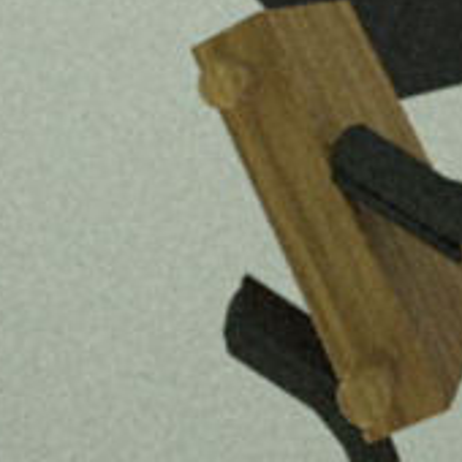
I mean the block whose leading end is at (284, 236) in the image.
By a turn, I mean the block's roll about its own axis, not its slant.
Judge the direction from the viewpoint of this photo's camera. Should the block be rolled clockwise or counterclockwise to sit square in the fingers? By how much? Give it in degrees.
27° counterclockwise
